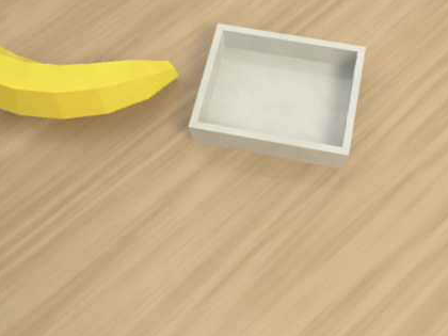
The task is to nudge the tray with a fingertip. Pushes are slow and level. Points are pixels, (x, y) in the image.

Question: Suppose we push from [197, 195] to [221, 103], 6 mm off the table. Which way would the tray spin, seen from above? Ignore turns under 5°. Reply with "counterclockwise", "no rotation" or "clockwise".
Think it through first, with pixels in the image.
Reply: In the image, it goes mostly up.
The center of mass is at [279, 97].
The push's line passes left of the center of mass.
Pushing up, left of the center of mass, turns it clockwise.
Answer: clockwise
